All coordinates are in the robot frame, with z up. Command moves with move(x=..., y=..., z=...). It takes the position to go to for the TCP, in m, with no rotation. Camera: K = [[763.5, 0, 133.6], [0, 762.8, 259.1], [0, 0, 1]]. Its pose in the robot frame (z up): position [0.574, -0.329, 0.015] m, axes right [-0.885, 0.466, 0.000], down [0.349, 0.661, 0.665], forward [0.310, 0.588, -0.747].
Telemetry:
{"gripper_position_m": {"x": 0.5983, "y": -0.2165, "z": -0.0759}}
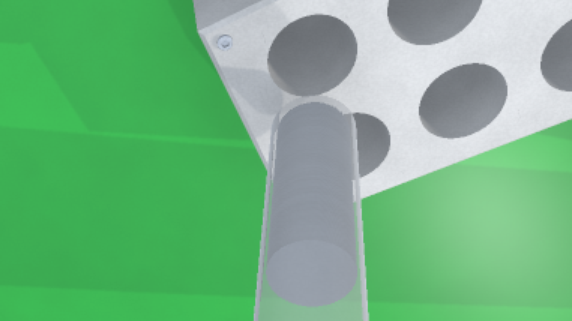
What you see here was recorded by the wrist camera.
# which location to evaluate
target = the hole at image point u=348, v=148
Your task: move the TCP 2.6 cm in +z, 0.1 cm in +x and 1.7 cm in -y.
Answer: move(x=0.5993, y=-0.2335, z=-0.0499)
